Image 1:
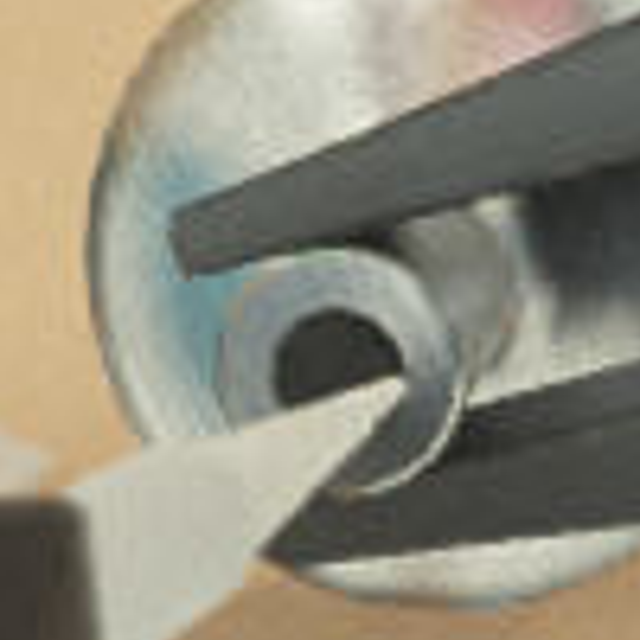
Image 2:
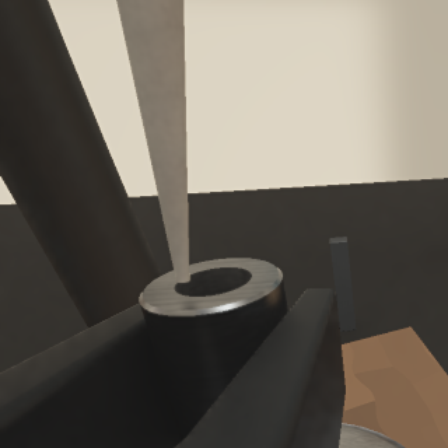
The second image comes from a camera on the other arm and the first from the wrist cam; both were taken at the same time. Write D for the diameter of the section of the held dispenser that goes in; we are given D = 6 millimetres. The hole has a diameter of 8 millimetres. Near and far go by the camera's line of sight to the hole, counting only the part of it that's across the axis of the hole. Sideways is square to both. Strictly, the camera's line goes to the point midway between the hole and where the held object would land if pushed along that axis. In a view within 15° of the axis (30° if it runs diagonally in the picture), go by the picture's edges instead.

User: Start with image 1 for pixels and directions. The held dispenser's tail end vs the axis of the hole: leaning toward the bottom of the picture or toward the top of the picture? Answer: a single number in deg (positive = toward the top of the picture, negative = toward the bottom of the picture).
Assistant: 0

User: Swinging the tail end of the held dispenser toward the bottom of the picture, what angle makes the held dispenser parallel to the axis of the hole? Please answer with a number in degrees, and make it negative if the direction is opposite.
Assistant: 0

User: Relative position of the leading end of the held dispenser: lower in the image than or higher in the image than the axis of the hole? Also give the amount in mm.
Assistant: 0 mm

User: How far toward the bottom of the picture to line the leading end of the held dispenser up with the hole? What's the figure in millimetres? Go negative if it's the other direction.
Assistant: 0

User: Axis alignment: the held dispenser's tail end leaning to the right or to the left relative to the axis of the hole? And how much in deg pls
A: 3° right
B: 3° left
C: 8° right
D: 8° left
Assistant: D
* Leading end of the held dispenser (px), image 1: [396, 387]
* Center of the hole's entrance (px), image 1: [338, 375]
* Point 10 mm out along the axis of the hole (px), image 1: [306, 407]
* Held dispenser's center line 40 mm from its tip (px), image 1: [106, 571]
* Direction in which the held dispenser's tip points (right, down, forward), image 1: [0.14, -0.18, 0.97]
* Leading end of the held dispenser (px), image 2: [183, 281]
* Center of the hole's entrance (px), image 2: [214, 281]
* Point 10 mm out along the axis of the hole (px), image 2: [195, 195]
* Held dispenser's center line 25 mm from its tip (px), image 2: [153, 20]
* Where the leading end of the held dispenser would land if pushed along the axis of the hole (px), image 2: [186, 294]
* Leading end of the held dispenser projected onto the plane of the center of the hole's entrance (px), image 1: [399, 383]

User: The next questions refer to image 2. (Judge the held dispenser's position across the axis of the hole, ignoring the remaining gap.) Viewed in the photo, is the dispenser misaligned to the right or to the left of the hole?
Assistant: Left

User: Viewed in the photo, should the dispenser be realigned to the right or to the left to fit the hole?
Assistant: Right

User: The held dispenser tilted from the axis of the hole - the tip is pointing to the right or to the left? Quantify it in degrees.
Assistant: Left, 6°

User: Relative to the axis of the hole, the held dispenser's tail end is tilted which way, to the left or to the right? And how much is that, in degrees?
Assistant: Right, 6°

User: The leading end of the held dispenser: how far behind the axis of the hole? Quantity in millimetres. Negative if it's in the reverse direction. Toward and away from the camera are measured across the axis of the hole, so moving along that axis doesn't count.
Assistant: -2

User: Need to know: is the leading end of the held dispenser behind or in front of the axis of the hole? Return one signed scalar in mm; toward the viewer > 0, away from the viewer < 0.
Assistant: 2
